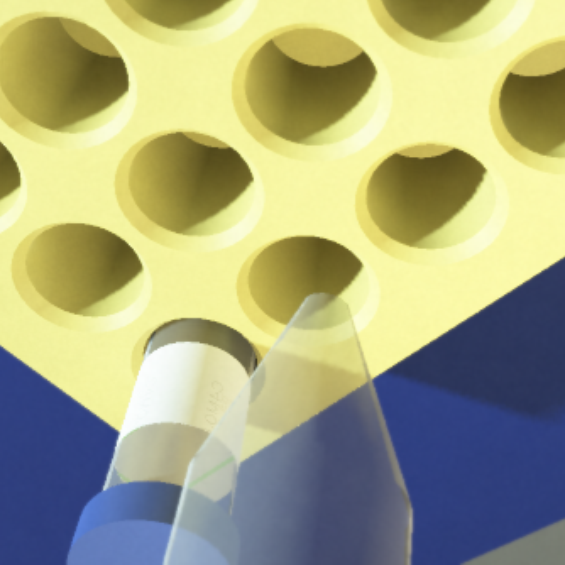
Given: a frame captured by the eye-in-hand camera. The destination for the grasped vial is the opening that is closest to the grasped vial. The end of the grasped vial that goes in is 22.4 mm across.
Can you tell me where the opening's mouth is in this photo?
[311, 94]
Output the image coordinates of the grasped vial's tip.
[326, 307]
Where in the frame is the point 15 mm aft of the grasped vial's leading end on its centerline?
[306, 440]
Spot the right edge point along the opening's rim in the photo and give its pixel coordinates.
[380, 101]
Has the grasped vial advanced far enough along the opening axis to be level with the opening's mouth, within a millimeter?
no
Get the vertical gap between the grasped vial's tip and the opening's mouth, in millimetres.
42.4
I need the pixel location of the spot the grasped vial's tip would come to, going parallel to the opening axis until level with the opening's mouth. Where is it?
[338, 108]
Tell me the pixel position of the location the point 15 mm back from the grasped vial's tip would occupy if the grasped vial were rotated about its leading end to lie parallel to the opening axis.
[319, 426]
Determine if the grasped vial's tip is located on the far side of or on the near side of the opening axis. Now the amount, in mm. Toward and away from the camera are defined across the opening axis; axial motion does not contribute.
2.1 mm to the far side
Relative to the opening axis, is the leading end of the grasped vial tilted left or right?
right
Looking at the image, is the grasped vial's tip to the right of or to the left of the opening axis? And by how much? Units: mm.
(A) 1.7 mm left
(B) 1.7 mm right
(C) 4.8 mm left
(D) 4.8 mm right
D
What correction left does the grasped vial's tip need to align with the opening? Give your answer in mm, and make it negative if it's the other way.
4.8
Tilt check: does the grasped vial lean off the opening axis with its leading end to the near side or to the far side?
near side
